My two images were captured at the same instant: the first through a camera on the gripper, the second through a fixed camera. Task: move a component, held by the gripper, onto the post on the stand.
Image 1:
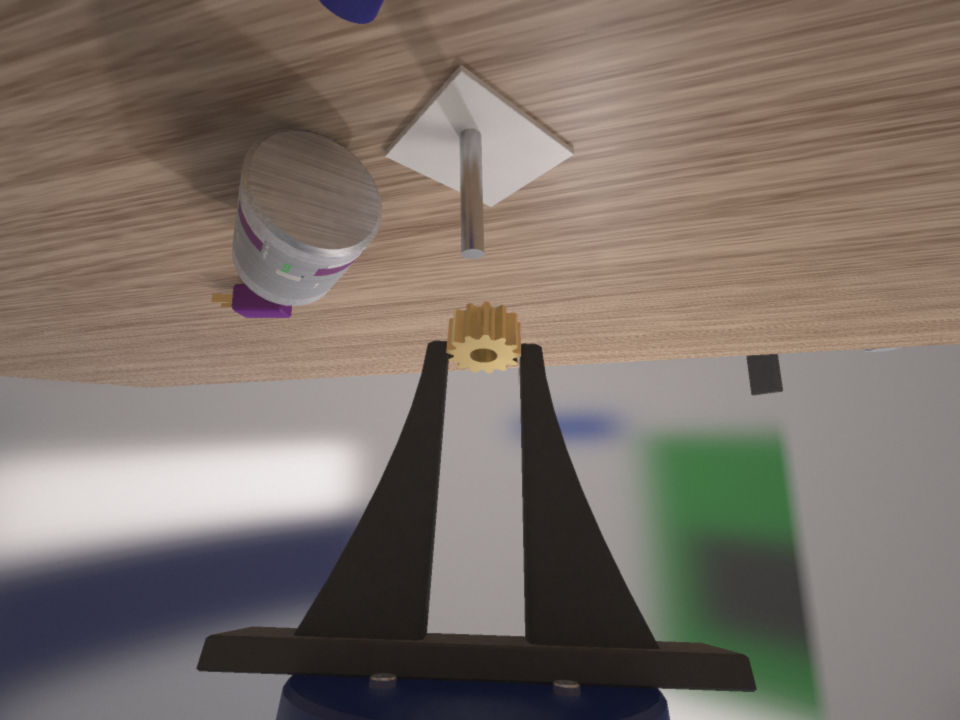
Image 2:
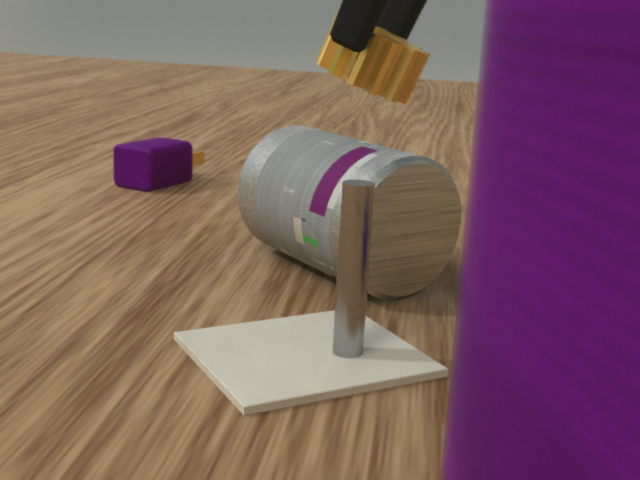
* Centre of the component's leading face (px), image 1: (484, 324)
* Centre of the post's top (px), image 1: (472, 254)
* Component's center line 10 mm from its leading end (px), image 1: (483, 349)
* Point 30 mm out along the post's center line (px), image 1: (474, 340)
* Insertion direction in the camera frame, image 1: [-0.02, -0.99, 0.15]
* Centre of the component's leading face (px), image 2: (361, 82)
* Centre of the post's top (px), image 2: (358, 182)
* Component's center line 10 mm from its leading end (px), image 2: (380, 41)
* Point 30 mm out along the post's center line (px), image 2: (366, 57)
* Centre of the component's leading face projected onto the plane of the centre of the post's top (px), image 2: (355, 185)
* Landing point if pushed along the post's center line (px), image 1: (482, 253)

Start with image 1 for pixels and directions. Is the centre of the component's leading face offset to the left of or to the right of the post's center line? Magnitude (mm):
Right, 3.4 mm

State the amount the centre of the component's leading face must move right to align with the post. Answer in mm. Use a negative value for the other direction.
-3.4

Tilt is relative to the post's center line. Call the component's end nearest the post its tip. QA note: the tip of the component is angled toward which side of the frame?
Right

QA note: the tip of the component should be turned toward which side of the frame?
Left

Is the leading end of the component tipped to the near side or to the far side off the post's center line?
Far side
